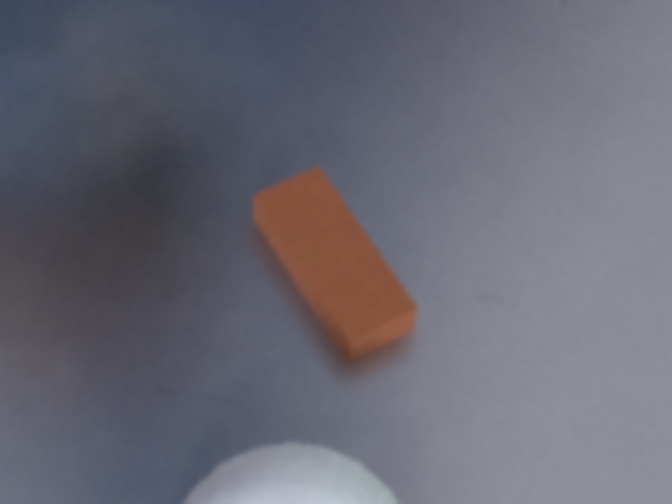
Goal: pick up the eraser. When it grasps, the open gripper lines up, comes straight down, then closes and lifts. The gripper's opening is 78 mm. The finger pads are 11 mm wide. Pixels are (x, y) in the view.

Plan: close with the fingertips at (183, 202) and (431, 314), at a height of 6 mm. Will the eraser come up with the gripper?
Yes.
